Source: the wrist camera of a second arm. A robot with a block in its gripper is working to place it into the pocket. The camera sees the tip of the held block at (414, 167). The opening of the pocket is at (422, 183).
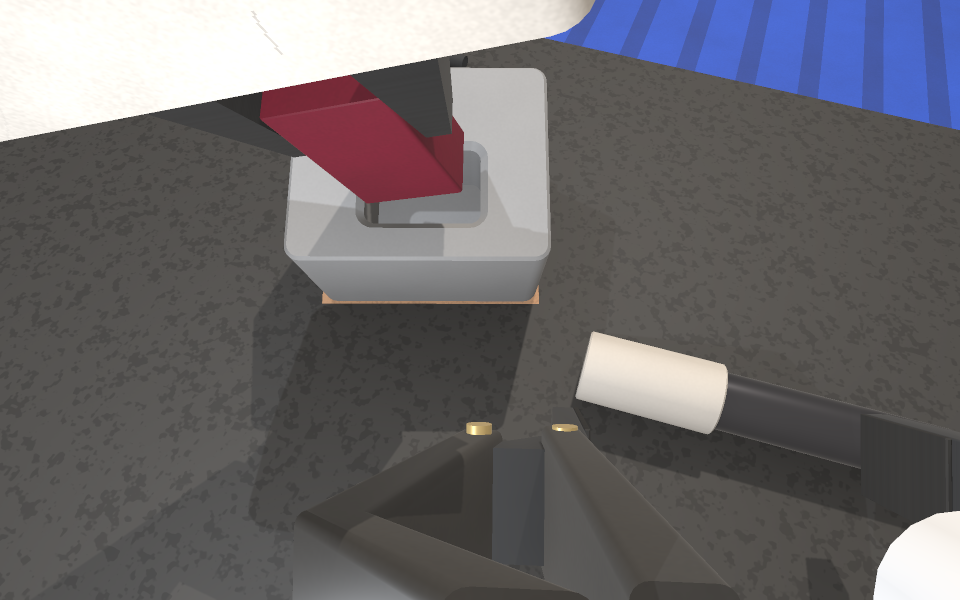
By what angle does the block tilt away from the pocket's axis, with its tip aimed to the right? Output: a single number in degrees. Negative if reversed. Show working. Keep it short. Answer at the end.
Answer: Tip at (414, 167)
30 mm back along its center line: (358, 108)
If it were straight, that would be at (399, 105)
The difference has a component of 40.8 px to the left
At about 4.58 px/mm, that's 40.8 / 4.58 = 8.9 mm
Its rear end leans asin(8.9 / 30) = 17° that way, so its tip points to the right
Answer: 17

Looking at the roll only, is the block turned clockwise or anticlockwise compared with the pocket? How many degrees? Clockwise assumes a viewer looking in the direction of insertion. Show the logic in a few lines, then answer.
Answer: Across its tip, its midline runs from (367, 174) to (463, 161)
Matched to the pocket, that would run from (367, 174) to (463, 160)
So it's rolled about 1° clockwise
Answer: clockwise, 1°

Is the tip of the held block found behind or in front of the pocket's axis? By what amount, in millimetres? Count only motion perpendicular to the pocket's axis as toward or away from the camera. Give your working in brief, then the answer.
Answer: Tip at (414, 167), pocket at (422, 183)
Gap along the axis ≈ 7.5 mm
Pushed straight in, it lands at (417, 179)
Its miss has a component of 4.6 px away from the viewer
Scale that way ≈ 3.33 px/mm
Offset = 4.6 / 3.33 = 1.4 mm
Answer: behind, 1.4 mm

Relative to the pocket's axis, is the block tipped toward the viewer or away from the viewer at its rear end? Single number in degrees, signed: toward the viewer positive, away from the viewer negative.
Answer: -5

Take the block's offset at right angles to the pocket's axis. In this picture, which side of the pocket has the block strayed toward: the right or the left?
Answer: It has strayed toward the left.

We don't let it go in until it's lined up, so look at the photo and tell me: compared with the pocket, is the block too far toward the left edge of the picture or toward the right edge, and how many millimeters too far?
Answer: Toward the left edge, 1.2 mm

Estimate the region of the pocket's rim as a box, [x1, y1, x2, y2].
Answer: [362, 147, 480, 221]

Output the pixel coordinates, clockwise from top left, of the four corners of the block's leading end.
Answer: (369, 144), (464, 130), (462, 192), (365, 204)

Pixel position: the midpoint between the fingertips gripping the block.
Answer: (371, 130)

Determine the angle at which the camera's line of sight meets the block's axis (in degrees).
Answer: 35°

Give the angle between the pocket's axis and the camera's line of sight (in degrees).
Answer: 25°

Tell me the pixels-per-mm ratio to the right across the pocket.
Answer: 3.6

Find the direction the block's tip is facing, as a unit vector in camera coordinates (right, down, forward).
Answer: [0.31, 0.23, 0.92]
